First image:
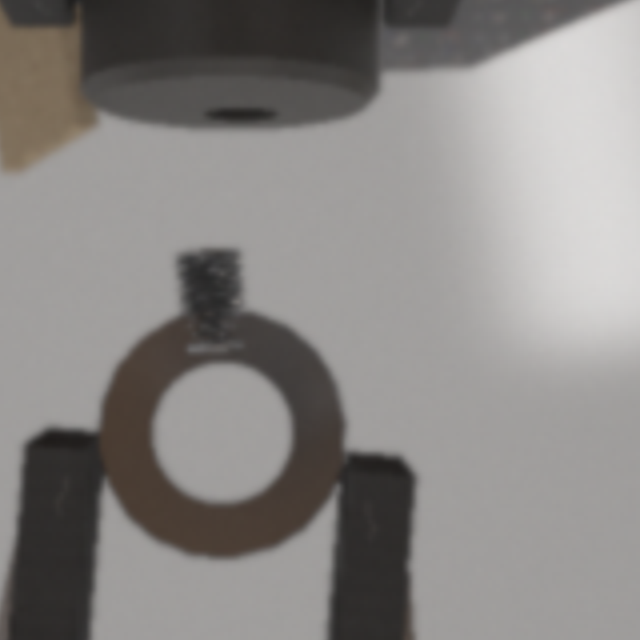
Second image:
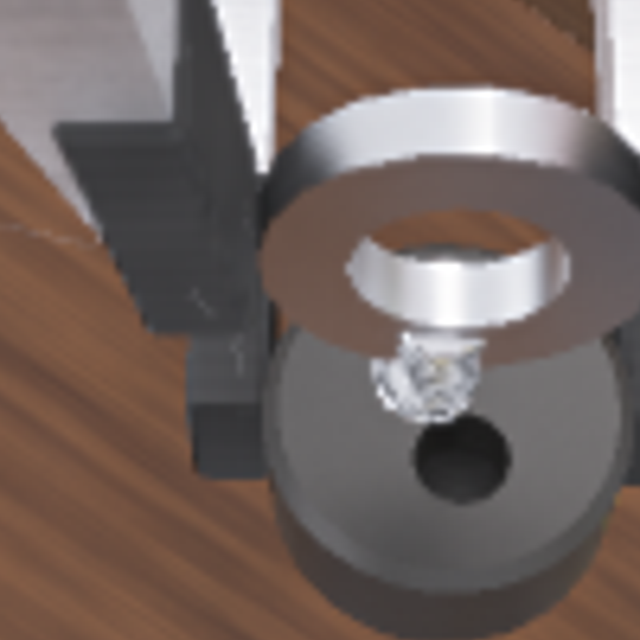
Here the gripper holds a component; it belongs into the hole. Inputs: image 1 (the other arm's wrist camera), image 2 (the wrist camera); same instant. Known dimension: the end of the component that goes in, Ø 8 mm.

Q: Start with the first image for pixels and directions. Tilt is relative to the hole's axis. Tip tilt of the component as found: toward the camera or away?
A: As found, the tip is tilted 3.5° away from the camera.

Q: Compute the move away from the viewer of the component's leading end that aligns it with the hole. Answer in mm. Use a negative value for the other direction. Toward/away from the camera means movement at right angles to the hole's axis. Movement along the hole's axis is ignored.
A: 0.1

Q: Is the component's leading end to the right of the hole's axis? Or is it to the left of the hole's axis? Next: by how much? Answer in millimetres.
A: left, 3.7 mm

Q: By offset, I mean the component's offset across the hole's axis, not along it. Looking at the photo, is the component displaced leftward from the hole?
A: Yes

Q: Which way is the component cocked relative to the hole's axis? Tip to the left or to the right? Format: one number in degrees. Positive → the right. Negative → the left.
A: -5.0

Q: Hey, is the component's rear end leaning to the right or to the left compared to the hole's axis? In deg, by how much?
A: right, 5.0 degrees
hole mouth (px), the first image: (241, 114)
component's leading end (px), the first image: (207, 252)
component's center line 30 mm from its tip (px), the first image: (231, 530)
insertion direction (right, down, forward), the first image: [0.00, -1.00, 0.05]
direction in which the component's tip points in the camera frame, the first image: [-0.09, -0.99, 0.11]
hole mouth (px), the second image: (462, 458)
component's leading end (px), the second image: (424, 378)
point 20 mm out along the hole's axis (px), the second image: (475, 354)
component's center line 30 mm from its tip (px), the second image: (483, 147)
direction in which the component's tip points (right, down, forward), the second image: [-0.15, 0.28, 0.95]
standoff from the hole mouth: 15.3 mm
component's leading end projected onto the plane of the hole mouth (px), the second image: (419, 455)
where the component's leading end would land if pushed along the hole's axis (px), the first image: (208, 114)
